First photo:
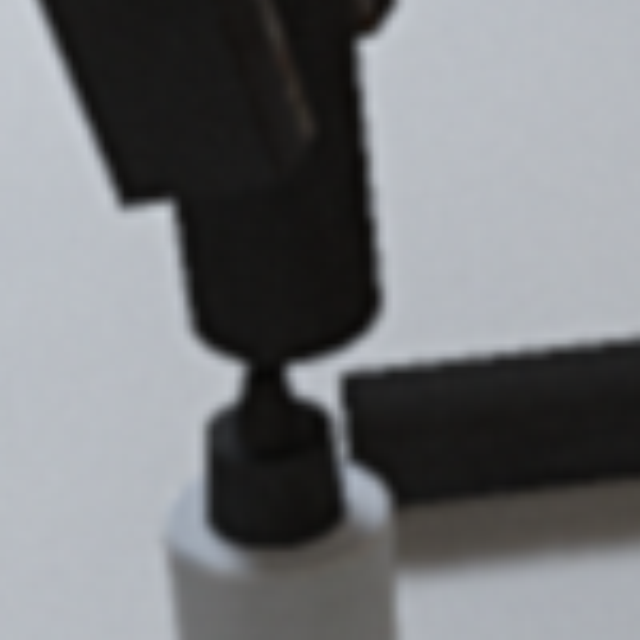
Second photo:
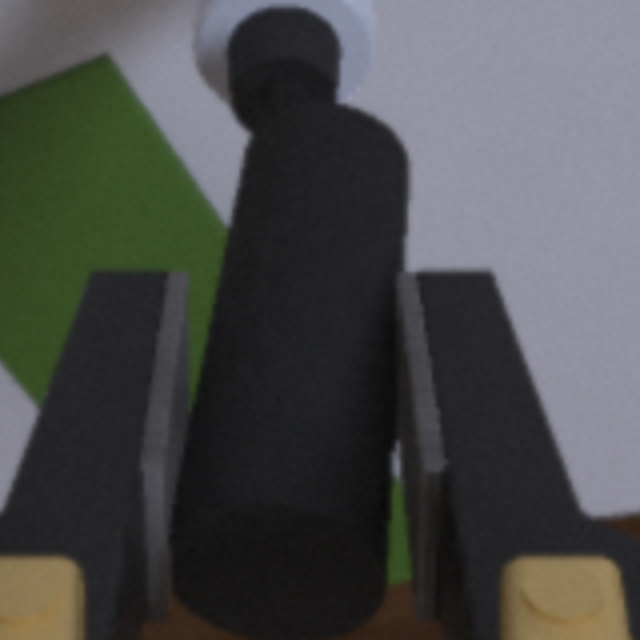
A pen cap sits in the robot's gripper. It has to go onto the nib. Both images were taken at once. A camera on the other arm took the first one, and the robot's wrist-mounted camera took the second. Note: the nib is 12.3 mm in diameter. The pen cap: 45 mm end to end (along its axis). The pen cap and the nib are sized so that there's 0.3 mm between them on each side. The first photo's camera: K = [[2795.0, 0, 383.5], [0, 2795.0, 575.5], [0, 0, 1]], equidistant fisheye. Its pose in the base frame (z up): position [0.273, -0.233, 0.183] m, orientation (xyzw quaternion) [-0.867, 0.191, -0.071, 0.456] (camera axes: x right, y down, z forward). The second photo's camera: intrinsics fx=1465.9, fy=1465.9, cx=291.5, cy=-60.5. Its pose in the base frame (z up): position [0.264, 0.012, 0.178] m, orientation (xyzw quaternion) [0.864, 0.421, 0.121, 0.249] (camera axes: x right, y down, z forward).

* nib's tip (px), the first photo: (264, 371)
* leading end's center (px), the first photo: (286, 311)
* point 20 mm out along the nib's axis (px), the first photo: (245, 153)
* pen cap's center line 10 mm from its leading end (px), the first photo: (273, 210)
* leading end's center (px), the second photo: (326, 165)
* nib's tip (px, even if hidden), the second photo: (283, 136)
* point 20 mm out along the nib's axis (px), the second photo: (282, 284)
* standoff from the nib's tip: 3.4 mm
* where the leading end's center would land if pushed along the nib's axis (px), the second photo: (326, 143)
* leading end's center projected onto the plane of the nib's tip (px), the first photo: (289, 346)
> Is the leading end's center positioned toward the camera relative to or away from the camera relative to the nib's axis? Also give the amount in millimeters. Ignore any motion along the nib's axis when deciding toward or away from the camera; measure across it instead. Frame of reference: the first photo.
3.7 mm away
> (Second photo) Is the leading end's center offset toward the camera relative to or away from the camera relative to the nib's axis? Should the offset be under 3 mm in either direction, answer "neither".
neither
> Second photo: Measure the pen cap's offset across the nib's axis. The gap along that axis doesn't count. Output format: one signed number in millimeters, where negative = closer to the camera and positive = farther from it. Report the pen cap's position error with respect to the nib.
0.9
